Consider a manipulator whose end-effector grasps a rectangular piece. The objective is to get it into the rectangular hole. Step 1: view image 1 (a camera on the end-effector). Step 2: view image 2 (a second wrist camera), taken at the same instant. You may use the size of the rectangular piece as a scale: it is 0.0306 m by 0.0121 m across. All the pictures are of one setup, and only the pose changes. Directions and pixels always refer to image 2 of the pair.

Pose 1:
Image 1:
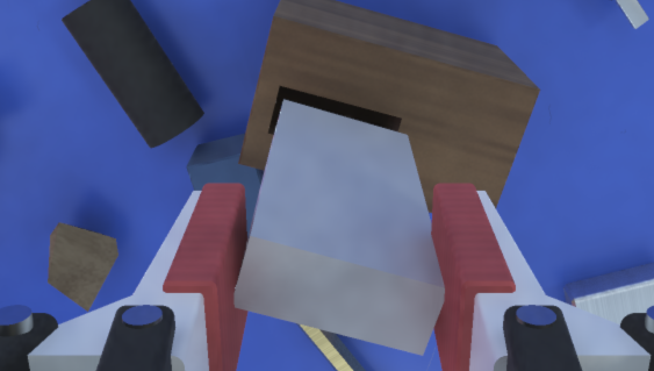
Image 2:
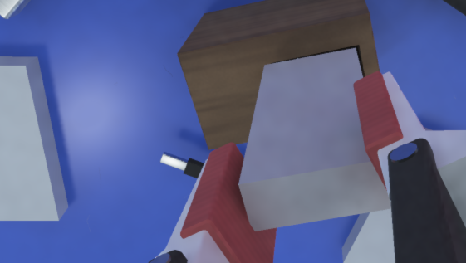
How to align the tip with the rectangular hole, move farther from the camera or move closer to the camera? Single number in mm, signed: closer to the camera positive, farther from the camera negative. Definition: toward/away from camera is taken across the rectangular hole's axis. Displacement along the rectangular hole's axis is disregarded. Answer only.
-1.3
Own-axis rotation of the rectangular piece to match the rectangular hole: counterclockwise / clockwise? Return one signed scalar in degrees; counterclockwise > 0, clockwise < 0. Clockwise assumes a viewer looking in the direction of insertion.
1
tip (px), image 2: [313, 73]
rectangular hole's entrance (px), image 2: [318, 70]
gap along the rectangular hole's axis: 6.3 mm

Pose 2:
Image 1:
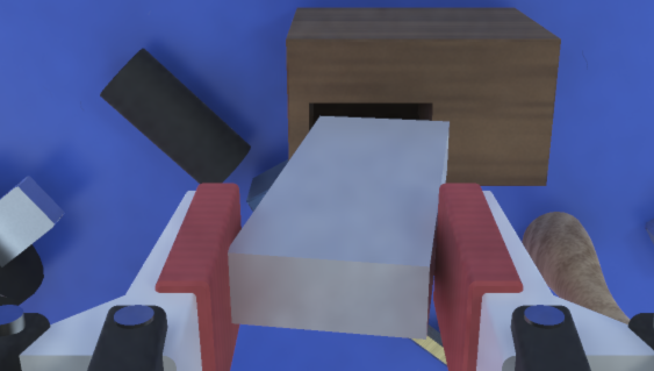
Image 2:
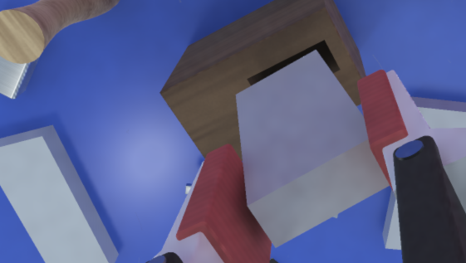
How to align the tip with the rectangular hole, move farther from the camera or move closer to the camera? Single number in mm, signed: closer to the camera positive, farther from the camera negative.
0.7
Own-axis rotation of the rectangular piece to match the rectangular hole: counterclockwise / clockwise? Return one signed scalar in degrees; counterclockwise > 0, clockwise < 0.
0
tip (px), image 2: [284, 87]
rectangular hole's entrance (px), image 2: [293, 74]
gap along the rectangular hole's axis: 11.3 mm

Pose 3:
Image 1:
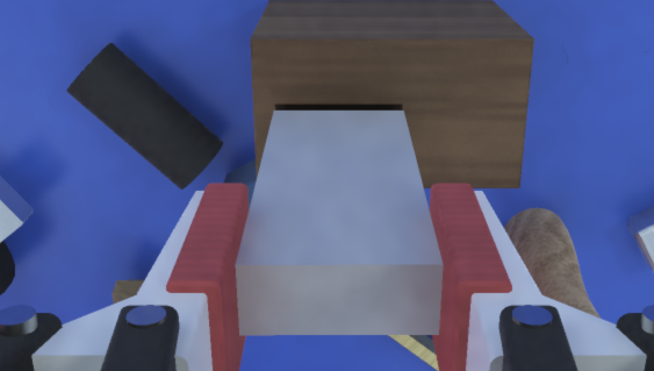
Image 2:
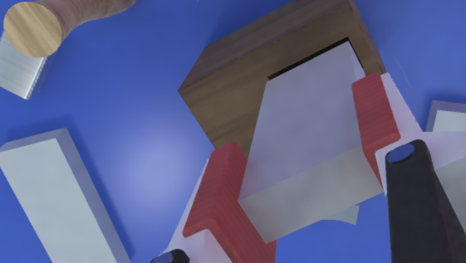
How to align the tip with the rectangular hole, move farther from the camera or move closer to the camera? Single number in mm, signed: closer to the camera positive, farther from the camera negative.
0.0
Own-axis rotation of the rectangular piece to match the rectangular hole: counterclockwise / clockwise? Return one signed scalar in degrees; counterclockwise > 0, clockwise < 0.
0
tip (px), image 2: [315, 77]
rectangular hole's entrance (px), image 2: [315, 72]
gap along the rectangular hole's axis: 5.2 mm

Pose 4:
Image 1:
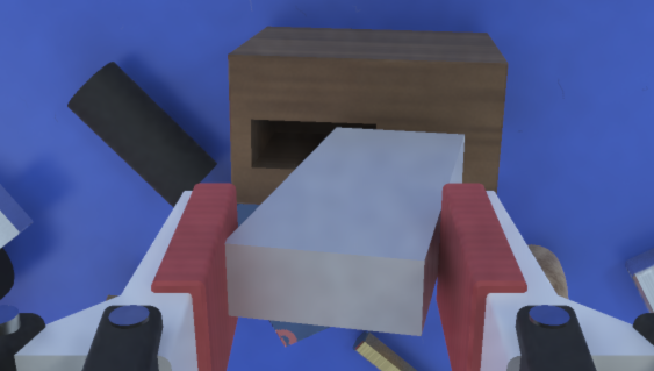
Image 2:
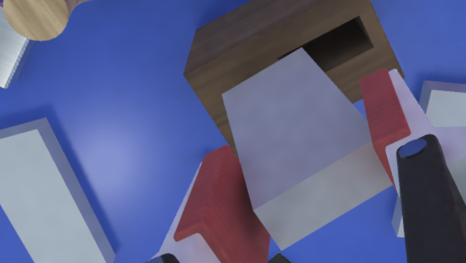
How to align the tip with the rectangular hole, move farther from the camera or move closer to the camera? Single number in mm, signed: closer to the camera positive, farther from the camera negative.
4.9
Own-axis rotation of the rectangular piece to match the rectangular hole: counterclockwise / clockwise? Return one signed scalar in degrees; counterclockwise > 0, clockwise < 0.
-1
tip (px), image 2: [270, 85]
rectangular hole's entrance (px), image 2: [325, 52]
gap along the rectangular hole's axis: 4.8 mm

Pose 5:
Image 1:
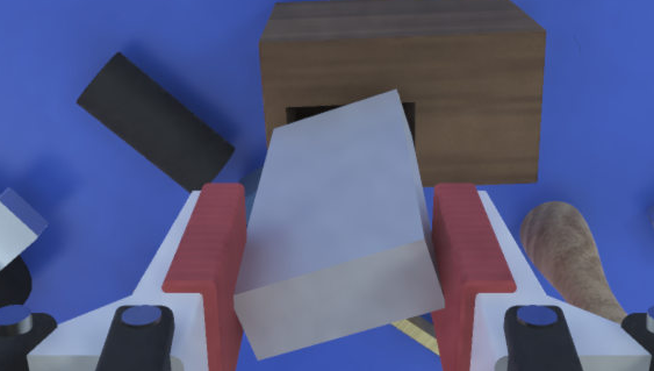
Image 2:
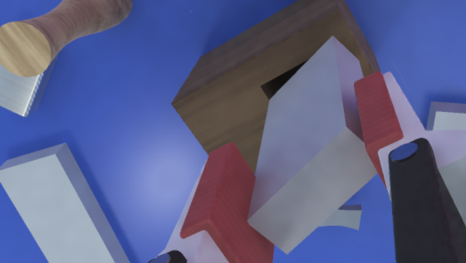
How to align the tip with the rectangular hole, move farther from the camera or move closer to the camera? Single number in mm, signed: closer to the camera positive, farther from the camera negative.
-0.8
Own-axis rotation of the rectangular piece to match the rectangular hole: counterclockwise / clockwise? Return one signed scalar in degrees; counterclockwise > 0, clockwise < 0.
-16
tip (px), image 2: [313, 80]
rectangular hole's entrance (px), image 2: [308, 79]
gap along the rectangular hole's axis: 2.7 mm

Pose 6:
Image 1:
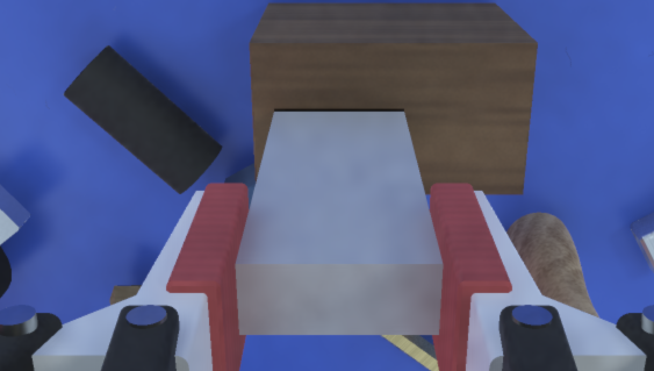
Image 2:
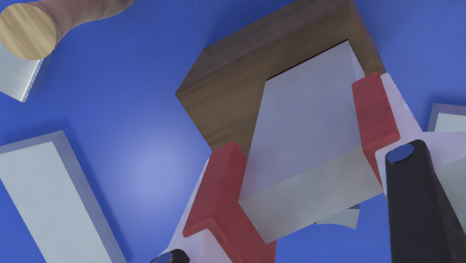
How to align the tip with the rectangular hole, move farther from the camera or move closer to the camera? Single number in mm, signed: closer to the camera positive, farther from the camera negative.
0.0
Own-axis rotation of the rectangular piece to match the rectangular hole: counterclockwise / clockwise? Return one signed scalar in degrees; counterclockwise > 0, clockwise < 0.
0
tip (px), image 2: [314, 76]
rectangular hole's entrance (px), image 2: [314, 75]
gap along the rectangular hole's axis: 1.7 mm
